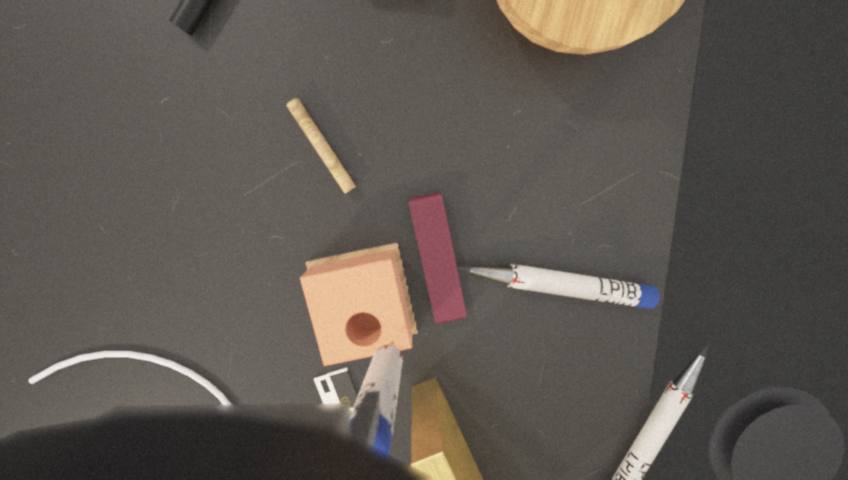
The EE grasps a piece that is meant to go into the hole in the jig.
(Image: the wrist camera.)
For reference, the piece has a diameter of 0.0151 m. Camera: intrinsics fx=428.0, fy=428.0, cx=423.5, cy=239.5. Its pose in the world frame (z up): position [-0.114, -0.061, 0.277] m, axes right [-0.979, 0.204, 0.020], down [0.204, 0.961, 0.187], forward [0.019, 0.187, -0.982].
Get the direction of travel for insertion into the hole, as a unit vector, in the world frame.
[0.00, 0.00, -1.00]

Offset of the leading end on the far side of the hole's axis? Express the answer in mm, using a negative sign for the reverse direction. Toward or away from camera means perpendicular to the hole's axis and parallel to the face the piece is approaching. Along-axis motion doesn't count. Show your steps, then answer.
Leading end at x=392, y=342, hole at x=363, y=329
Gap along the axis ≈ 3.6 mm
Pushed straight in, it lands at x=392, y=340
Its miss has a component of 4.9 px farther from the camera
Scale that way ≈ 1.55 px/mm
Offset = 4.9 / 1.55 = 3.2 mm
Answer: 3.2

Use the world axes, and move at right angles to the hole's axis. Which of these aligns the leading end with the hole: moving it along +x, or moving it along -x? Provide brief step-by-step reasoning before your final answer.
Move right ≈ -18.6 mm, along [-0.91, 0.41, 0.00]
Move farther from the camera ≈ -3.1 mm, along [0.41, 0.91, 0.00]
x: -18.6 × -0.91 + -3.1 × 0.41 = 15.7 mm
Answer: +x

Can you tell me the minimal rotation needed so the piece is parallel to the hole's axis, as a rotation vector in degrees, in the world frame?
[-10, 2, 0]

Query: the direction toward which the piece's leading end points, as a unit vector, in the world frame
[0.03, 0.18, -0.98]

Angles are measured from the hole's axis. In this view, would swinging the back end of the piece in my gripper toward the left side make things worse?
Yes

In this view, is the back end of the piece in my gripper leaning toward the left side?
Yes

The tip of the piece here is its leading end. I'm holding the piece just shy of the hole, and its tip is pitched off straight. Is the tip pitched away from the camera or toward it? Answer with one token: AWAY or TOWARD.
AWAY

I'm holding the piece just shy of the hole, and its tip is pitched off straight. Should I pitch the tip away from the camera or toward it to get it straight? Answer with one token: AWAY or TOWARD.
TOWARD
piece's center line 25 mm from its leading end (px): x=389, y=353
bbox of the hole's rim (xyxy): [345, 312, 381, 346]
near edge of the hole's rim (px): x=366, y=312
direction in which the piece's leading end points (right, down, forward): [-0.01, 0.00, 1.00]
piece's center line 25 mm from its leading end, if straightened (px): x=389, y=362
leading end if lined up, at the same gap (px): x=362, y=331
